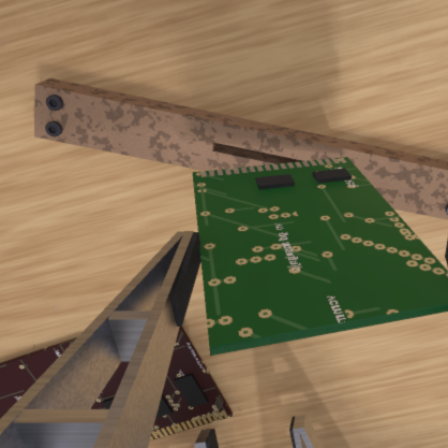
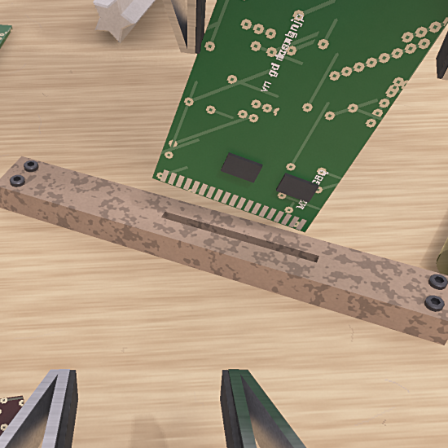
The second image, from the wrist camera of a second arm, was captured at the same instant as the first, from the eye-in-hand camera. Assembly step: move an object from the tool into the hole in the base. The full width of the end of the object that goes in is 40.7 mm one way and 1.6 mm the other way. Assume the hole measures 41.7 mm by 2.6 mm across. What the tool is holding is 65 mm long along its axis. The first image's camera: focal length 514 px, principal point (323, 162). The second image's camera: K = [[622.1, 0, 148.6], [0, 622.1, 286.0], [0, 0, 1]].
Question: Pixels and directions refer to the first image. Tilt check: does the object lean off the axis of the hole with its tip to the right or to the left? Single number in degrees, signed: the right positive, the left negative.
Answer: -15

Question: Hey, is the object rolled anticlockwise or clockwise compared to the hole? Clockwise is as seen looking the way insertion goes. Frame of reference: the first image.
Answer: Anticlockwise

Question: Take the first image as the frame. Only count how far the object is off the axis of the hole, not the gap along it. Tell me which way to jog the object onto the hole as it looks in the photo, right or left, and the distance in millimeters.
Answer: Right, 3.6 millimeters

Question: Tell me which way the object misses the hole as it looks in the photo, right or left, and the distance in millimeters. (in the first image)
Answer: Left, 3.6 millimeters

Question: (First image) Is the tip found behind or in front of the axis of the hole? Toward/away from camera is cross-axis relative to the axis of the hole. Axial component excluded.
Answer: In front

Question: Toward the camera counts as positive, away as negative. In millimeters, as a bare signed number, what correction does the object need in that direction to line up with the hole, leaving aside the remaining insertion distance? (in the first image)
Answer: -1.1

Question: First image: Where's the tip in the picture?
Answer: (272, 166)

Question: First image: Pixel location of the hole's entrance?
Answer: (287, 162)

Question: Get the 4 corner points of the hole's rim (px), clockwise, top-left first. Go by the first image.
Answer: (213, 142), (361, 172), (359, 181), (212, 151)

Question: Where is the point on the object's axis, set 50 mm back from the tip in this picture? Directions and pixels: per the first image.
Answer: (323, 272)

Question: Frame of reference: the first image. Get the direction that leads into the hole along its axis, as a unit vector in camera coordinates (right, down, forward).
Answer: [0.01, -0.36, 0.93]

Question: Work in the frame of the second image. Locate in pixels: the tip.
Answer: (229, 204)

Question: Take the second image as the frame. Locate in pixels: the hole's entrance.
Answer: (237, 236)

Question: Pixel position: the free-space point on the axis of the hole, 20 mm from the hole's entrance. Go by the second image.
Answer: (246, 173)

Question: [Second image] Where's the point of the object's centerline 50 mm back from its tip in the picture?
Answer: (325, 19)

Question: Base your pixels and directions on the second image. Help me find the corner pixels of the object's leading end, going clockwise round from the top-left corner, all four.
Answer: (153, 174), (304, 228), (304, 232), (152, 179)

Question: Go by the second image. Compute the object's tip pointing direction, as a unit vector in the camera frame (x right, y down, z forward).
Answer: [-0.26, 0.60, 0.76]

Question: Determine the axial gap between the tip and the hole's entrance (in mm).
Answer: 8.5 mm

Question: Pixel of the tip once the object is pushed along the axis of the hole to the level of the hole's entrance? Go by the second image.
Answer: (226, 229)

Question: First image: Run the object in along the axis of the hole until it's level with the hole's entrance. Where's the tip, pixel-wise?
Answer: (275, 155)

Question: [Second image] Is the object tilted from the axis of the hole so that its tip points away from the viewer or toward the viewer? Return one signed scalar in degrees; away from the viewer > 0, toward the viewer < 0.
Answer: +1

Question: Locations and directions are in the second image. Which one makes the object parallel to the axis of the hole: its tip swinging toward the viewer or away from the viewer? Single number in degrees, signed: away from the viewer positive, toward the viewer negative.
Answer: -1
